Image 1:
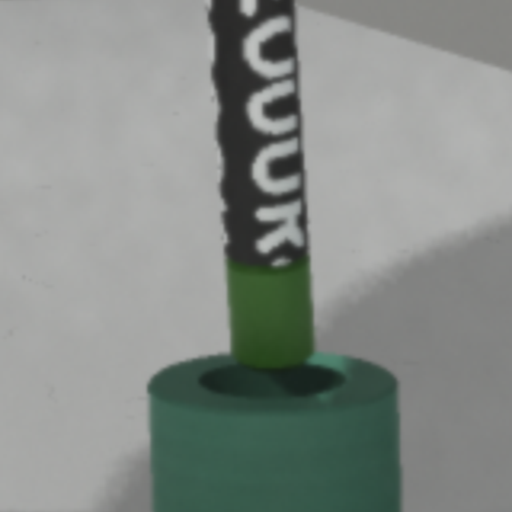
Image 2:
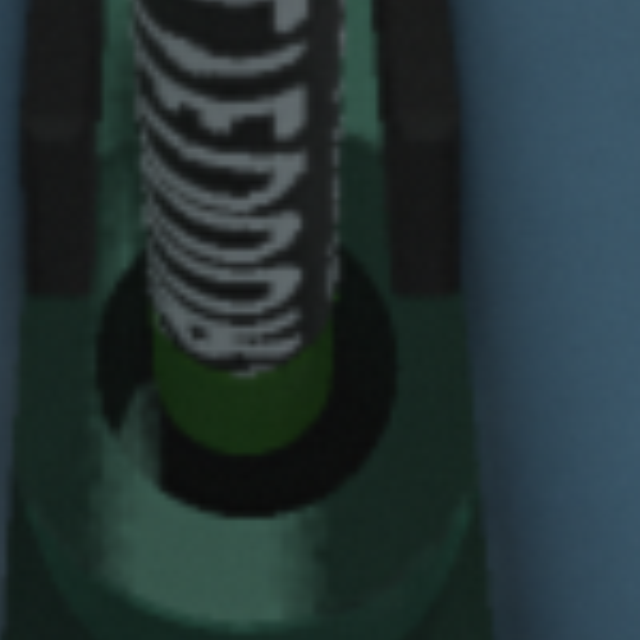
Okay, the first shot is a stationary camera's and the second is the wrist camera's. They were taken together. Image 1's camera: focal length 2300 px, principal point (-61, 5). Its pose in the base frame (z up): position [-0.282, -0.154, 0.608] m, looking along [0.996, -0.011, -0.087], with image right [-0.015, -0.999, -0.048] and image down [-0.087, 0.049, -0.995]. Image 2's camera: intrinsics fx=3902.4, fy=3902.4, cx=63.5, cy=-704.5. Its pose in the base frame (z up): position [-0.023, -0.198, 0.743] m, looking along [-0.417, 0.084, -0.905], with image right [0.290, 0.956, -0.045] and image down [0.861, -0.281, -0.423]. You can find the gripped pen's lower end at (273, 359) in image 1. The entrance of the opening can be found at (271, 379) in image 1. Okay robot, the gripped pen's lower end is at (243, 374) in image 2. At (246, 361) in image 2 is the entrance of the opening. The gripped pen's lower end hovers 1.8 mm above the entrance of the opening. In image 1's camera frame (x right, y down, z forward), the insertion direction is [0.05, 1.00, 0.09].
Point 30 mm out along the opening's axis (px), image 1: (261, 83)
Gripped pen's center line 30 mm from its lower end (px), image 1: (255, 76)
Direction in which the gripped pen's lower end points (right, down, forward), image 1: [0.10, 0.96, 0.25]
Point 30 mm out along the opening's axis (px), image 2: (244, 235)
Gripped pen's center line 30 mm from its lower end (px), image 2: (239, 122)
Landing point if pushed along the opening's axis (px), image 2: (243, 381)
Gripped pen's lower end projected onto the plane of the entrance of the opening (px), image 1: (274, 377)

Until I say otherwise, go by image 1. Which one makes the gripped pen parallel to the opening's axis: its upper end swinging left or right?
Right

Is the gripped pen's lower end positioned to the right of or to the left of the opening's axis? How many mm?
Right, 0.3 mm

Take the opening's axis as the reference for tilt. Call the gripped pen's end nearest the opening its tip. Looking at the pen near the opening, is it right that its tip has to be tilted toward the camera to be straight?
Yes

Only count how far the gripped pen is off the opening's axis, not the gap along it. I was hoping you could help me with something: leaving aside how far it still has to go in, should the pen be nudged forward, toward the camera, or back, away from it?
forward

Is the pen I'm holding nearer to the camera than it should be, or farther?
It's farther than it should be.
